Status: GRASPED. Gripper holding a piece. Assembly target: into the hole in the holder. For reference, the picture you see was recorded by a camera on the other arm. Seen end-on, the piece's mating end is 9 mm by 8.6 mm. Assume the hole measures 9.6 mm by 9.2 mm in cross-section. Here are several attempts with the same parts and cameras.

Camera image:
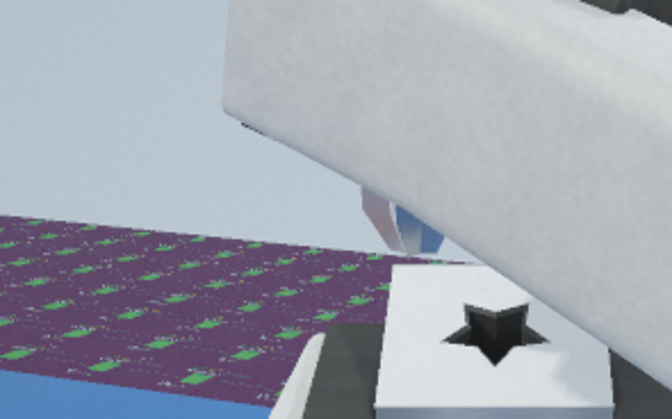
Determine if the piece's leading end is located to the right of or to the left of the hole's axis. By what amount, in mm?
left, 8 mm
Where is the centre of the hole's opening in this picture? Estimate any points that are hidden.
(495, 330)

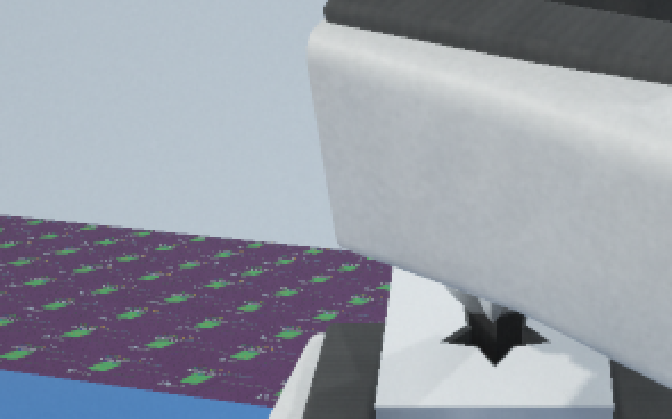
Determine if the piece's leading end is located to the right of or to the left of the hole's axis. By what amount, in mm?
0 mm
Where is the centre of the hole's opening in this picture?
(495, 330)

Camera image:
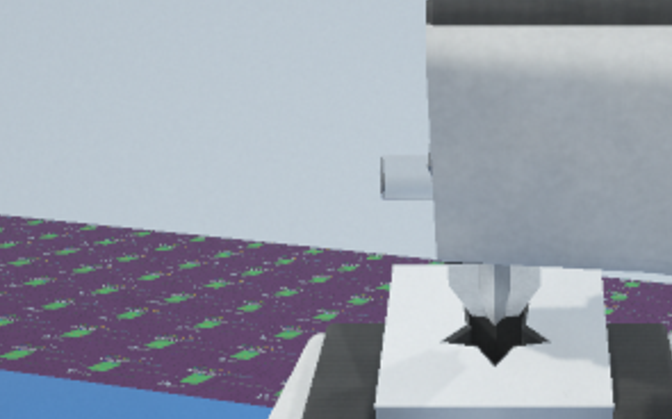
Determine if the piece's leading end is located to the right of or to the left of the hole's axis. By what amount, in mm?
0 mm
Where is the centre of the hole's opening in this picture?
(495, 330)

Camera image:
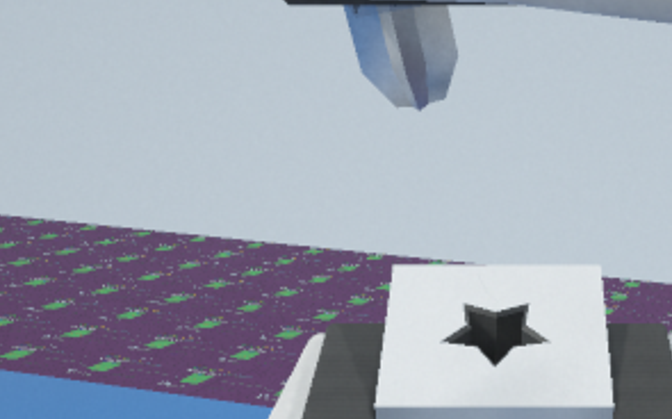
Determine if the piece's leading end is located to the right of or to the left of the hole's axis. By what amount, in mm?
left, 6 mm
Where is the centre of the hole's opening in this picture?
(495, 330)

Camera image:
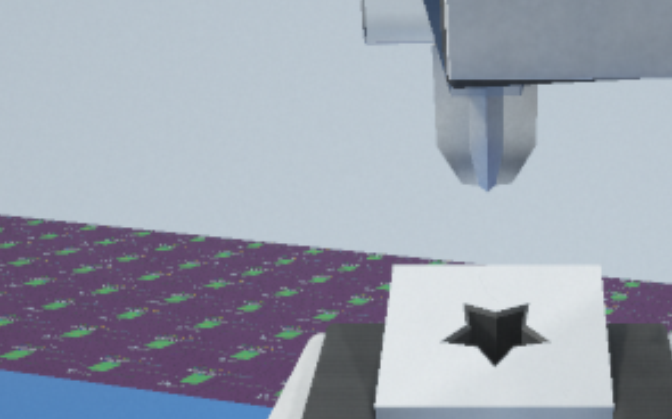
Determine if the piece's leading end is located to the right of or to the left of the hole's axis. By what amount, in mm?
left, 1 mm
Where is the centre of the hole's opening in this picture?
(495, 330)

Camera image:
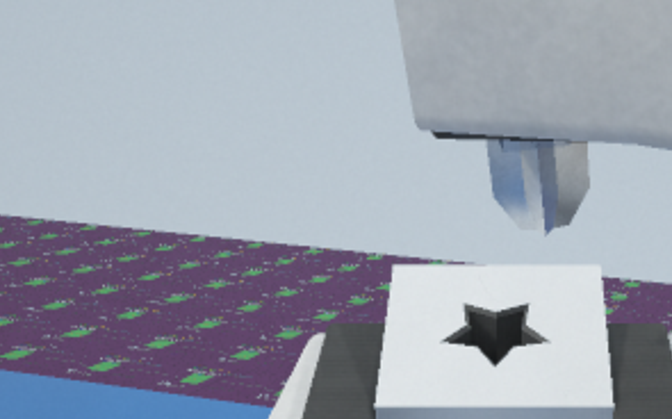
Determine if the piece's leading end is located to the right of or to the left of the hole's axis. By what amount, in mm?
right, 5 mm
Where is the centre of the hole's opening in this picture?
(495, 330)

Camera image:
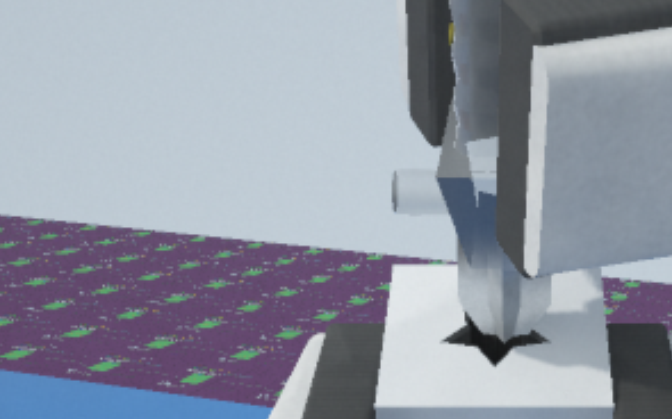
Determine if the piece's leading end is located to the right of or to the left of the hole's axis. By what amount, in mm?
right, 1 mm
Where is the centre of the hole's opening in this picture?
(495, 330)

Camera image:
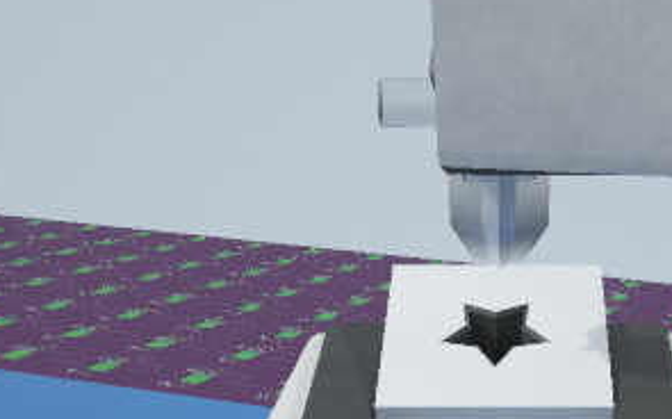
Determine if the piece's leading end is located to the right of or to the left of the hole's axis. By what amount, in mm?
0 mm
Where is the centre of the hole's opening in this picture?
(495, 330)
